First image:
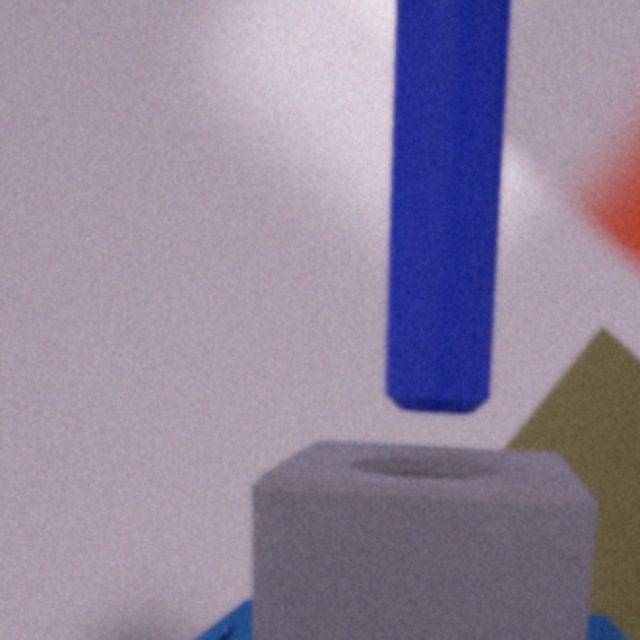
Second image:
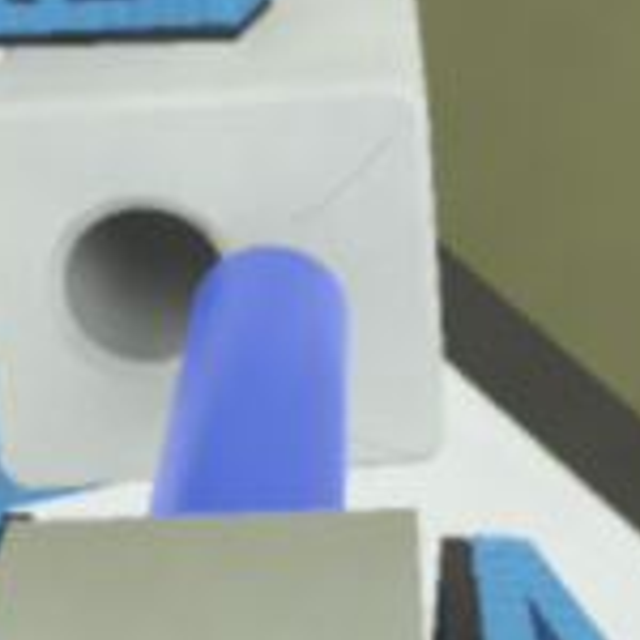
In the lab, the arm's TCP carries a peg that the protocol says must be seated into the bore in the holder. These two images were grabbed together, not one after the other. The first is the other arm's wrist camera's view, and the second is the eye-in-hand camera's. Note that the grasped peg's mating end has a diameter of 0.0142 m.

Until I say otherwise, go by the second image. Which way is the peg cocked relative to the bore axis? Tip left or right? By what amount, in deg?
0.0 degrees
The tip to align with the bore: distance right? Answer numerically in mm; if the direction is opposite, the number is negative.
-12
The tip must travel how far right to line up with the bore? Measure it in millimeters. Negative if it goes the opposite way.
-12
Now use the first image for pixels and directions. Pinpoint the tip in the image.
[436, 411]
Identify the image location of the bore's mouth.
[425, 467]
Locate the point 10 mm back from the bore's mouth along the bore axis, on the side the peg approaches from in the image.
[428, 385]
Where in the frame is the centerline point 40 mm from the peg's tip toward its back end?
[450, 84]
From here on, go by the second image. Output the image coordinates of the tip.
[271, 312]
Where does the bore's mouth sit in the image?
[144, 291]
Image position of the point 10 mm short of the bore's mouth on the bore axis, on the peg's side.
[133, 328]
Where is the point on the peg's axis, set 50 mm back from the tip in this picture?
[242, 559]
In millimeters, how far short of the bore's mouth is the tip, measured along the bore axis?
6 mm
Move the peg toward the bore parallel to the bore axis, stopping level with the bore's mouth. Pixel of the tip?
[274, 290]
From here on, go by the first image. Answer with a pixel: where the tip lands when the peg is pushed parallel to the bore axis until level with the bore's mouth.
[434, 456]
